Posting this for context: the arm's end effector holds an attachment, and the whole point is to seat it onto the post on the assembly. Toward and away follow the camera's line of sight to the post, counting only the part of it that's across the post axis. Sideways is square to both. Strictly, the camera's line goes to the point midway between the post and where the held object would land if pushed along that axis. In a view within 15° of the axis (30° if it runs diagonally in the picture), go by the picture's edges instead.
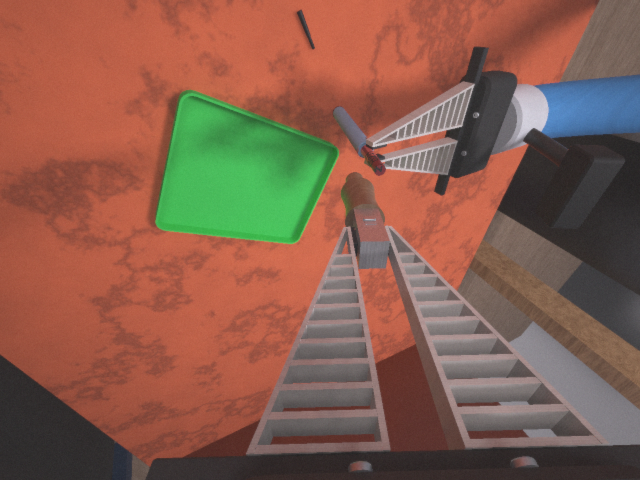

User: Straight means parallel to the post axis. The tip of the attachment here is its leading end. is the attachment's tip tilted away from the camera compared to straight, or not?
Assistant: yes
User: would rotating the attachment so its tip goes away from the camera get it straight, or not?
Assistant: no
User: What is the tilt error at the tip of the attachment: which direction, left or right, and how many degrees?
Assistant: Right, 4.9°
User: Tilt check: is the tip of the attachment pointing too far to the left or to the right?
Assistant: right
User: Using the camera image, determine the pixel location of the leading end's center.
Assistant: (354, 180)
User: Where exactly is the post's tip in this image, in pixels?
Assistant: (380, 170)
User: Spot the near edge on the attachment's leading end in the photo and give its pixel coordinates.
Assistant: (349, 173)
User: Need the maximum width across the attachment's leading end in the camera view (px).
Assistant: 18 px
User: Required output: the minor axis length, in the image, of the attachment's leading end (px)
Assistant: 17 px
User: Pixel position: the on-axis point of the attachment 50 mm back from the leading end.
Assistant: (363, 217)
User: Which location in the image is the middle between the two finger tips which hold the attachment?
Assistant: (366, 232)
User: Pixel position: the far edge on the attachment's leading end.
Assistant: (358, 187)
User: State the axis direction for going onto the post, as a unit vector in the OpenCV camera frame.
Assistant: [-0.16, -0.62, 0.77]
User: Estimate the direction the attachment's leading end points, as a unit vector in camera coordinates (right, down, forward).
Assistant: [-0.02, -0.58, 0.82]
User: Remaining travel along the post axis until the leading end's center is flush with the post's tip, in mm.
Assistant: 1.0 mm
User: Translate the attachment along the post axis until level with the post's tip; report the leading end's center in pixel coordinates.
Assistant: (354, 179)
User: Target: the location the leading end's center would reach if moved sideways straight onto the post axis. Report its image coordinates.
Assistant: (380, 171)
